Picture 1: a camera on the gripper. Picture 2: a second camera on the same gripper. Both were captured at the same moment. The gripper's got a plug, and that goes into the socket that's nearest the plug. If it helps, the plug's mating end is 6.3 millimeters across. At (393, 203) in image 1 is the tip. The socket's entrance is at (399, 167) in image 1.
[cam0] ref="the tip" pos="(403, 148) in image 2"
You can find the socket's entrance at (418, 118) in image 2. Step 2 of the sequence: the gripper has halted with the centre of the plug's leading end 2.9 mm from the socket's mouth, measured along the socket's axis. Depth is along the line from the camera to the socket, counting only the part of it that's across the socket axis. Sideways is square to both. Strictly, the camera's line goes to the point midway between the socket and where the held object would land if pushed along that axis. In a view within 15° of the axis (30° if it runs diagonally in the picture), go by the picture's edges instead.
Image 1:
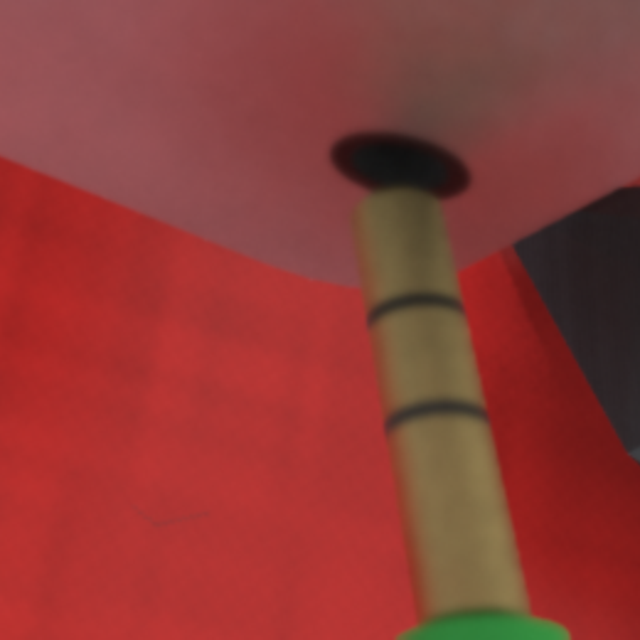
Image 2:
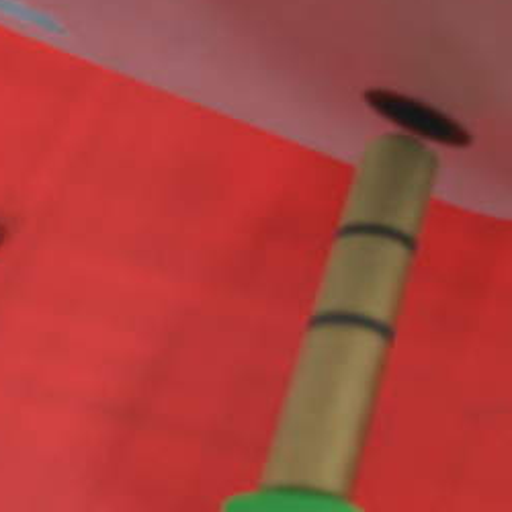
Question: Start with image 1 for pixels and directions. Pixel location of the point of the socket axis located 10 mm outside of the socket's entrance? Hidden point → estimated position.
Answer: (372, 293)
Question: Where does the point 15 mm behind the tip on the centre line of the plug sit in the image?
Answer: (431, 399)
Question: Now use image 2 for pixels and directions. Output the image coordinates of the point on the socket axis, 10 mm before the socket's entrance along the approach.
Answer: (361, 223)
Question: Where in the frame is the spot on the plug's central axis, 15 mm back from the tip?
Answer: (357, 311)
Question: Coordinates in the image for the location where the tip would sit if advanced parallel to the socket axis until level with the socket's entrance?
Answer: (419, 119)
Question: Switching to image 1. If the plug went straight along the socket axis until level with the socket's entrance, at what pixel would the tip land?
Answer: (400, 167)
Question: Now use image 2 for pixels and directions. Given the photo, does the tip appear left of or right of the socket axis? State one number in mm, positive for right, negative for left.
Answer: 0.1
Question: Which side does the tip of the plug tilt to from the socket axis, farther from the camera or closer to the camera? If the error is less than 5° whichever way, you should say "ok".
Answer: farther
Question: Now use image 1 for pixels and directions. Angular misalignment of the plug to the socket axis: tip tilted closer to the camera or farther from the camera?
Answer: farther
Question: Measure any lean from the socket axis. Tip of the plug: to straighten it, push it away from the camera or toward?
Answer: Toward
